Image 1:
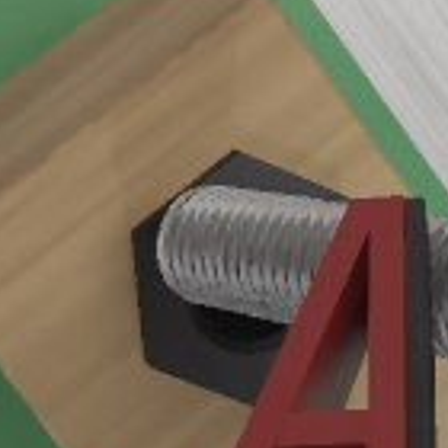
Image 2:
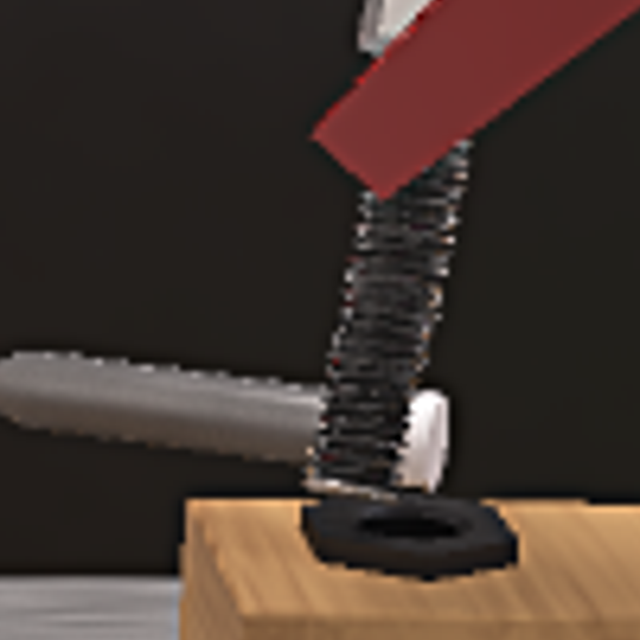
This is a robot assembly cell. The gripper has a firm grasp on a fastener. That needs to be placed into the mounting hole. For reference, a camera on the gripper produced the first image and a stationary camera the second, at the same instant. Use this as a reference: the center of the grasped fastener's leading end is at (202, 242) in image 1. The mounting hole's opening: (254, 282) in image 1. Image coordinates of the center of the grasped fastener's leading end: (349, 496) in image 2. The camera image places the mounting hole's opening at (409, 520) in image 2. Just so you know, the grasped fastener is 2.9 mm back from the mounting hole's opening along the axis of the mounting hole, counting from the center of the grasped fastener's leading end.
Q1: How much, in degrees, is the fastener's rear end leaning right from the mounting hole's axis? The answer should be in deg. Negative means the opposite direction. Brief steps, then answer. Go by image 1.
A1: Tip at (202, 242)
30 mm back along its center line: (437, 285)
If it were straight, that would be at (296, 307)
The difference has a component of 150.2 px right
At about 13.42 px/mm, that's 150.2 / 13.42 = 11.2 mm
Its rear end leans asin(11.2 / 30) = 22° that way, so its tip points left
Answer: 22
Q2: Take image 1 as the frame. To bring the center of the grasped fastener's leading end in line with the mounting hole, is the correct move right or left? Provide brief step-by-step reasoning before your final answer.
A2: Tip at (202, 242), mounting hole at (254, 282)
Gap along the axis ≈ 2.9 mm
Pushed straight in, it lands at (195, 237)
Its miss has a component of 59.5 px left
Scale that way ≈ 11.25 px/mm
Offset = 59.5 / 11.25 = 5.3 mm
Answer: Right
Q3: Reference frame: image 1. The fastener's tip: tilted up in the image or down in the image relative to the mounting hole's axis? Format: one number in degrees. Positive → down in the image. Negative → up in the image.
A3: 1
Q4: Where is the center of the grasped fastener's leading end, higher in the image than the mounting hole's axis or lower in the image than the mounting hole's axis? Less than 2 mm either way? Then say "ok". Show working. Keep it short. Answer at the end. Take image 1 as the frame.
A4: Tip at (202, 242), mounting hole at (254, 282)
Gap along the axis ≈ 2.9 mm
Pushed straight in, it lands at (195, 237)
Its miss has a component of 47.7 px up in the image
Scale that way ≈ 11.68 px/mm
Offset = 47.7 / 11.68 = 4.1 mm
Answer: Higher
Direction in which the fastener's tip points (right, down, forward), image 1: [-0.64, 0.08, 0.76]
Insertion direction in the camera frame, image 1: [-0.31, 0.07, 0.95]
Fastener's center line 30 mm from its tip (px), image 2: (412, 196)
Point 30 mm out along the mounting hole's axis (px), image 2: (428, 220)
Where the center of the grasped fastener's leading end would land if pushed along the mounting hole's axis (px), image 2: (348, 525)
